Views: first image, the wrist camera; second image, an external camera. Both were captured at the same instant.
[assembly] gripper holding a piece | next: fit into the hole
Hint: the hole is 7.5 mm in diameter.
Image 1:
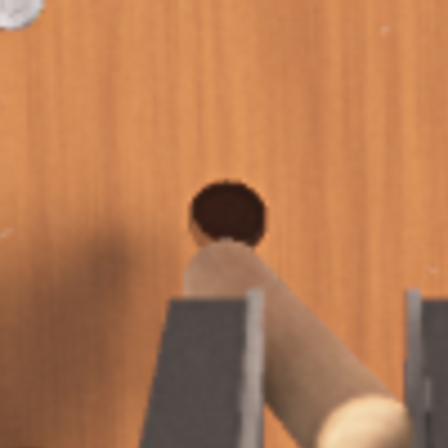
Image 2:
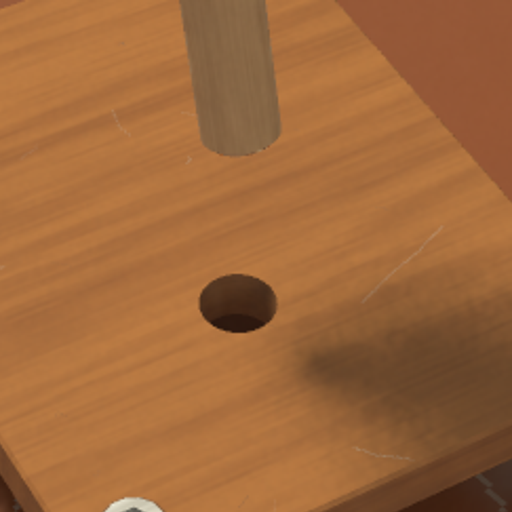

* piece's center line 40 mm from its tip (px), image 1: (335, 410)
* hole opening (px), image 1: (227, 219)
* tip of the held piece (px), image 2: (241, 136)
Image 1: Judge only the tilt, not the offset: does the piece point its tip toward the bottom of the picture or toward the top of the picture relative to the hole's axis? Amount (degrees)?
down, 1 degree
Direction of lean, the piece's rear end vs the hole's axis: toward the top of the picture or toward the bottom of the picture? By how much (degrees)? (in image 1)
up, 1 degree
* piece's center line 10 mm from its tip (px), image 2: (227, 36)
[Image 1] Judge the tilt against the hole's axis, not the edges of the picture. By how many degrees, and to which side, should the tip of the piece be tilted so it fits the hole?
14° to the right
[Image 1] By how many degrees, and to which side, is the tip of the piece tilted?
14° to the left
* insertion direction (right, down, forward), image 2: [-0.04, 0.60, 0.80]
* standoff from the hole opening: 21.2 mm
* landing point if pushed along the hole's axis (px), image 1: (233, 222)
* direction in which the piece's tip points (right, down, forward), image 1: [-0.25, -0.14, 0.96]
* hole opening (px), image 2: (238, 303)
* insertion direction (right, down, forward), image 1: [-0.01, -0.17, 0.98]
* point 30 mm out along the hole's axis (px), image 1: (211, 304)
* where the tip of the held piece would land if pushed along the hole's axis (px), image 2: (237, 298)
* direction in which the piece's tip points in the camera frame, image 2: [0.10, 0.74, 0.66]
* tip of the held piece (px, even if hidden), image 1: (223, 280)
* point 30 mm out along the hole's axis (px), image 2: (243, 66)
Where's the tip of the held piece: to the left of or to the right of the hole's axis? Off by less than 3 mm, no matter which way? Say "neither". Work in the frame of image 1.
neither
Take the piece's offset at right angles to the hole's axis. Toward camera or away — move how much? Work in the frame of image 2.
0.6 mm toward the camera.
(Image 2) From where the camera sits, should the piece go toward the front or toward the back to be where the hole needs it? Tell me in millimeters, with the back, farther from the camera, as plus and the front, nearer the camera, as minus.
-0.6 mm
